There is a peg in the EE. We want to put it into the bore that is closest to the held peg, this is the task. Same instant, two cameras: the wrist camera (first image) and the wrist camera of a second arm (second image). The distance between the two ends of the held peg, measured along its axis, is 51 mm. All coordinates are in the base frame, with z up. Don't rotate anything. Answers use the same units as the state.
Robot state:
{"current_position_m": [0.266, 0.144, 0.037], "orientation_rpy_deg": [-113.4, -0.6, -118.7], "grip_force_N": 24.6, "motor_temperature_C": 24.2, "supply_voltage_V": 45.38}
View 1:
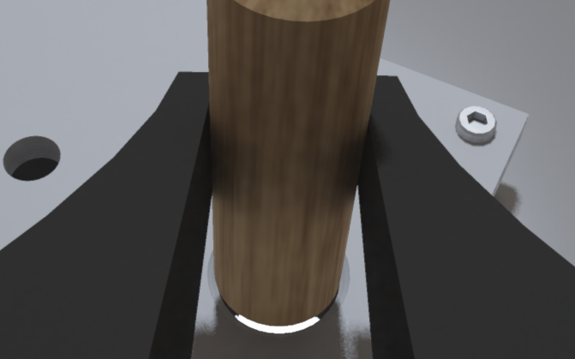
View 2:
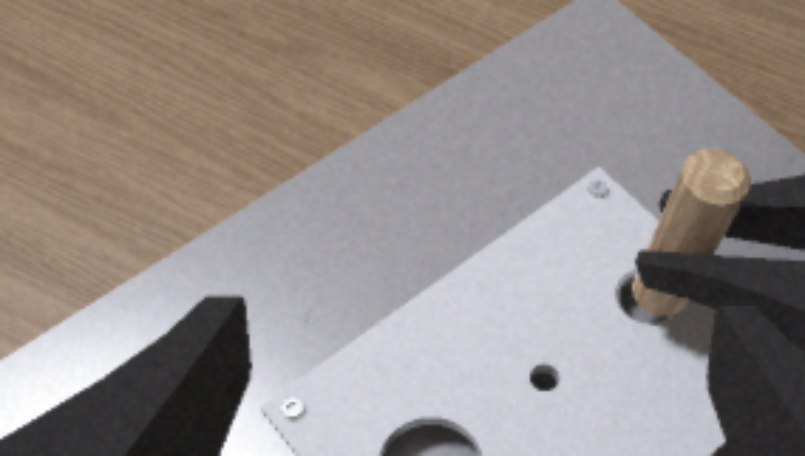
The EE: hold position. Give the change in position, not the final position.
[0.000, 0.000, 0.000]
